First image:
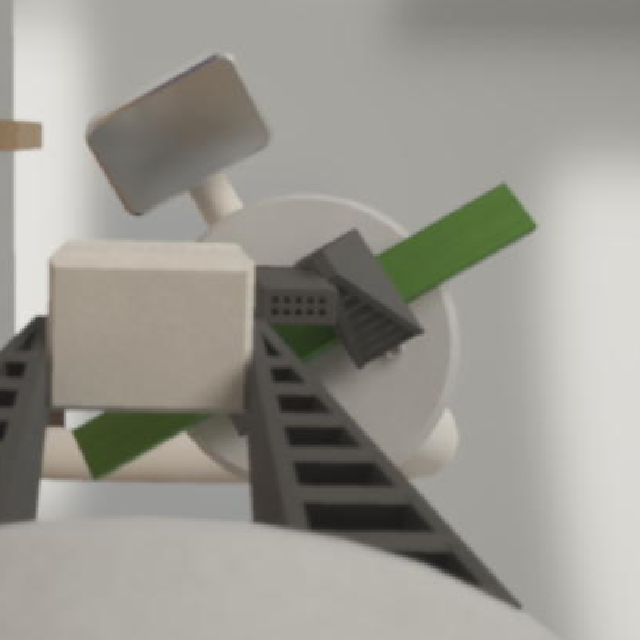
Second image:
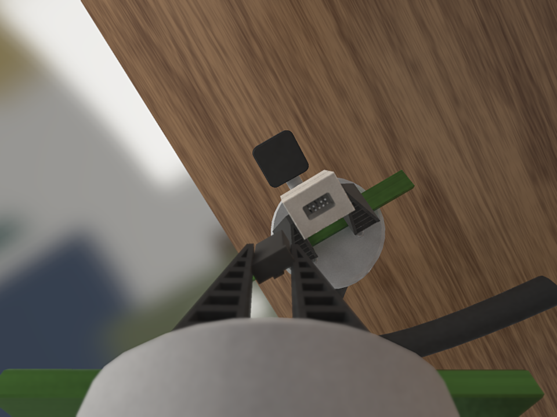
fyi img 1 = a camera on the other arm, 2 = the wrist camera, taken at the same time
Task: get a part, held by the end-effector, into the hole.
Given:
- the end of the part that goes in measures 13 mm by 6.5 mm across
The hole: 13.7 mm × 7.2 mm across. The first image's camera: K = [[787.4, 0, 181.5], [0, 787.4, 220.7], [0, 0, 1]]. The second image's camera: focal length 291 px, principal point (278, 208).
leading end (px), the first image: (298, 306)
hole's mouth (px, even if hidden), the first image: (150, 303)
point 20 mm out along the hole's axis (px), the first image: (151, 283)
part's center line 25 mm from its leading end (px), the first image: (278, 283)
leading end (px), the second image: (272, 243)
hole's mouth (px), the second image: (319, 206)
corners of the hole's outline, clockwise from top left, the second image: (301, 207), (328, 191), (336, 205), (309, 221)
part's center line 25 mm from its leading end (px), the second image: (272, 265)
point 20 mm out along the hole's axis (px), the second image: (328, 215)
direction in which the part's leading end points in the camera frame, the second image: [-0.02, -0.18, 0.98]
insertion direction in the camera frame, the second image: [-0.03, -0.17, 0.98]
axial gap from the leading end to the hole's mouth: 9 mm
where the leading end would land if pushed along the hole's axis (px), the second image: (272, 237)
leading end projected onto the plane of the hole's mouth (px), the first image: (308, 316)
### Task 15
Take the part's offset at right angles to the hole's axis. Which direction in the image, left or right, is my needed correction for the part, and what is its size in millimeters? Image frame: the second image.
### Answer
Right, 21 mm
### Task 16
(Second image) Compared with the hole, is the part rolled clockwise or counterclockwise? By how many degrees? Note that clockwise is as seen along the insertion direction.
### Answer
0°
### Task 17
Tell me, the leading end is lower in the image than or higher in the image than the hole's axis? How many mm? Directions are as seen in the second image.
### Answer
lower, 14 mm
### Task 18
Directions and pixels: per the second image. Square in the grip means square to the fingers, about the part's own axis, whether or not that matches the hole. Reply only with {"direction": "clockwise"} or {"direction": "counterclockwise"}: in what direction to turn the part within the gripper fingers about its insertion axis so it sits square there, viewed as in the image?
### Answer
{"direction": "clockwise"}
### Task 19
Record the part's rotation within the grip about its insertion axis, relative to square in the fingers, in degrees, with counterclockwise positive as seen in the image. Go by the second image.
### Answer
+31°
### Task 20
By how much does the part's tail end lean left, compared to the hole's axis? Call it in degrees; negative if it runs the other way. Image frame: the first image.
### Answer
-1
